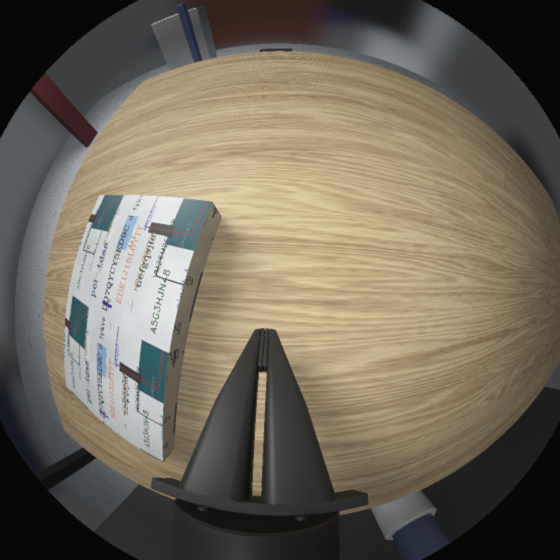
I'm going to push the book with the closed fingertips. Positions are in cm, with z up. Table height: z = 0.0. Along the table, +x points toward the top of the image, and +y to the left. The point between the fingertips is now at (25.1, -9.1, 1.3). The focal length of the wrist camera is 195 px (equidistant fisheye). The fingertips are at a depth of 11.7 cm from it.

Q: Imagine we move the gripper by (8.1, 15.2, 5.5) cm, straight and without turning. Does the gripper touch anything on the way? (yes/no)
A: no
